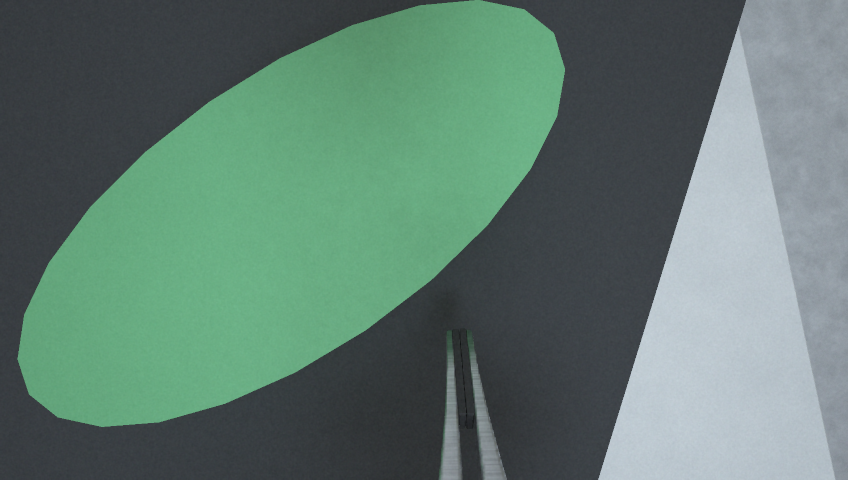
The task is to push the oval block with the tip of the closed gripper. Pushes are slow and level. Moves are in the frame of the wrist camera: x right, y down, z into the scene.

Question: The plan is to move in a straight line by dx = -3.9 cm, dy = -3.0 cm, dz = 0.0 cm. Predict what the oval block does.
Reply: It slides along with almost no turn.

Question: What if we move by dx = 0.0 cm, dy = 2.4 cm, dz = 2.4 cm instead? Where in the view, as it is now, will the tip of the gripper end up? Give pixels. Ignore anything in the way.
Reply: (454, 381)

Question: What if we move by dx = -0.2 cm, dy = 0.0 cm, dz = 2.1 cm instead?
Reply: (450, 324)

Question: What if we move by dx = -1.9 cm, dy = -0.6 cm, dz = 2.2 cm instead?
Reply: (407, 309)
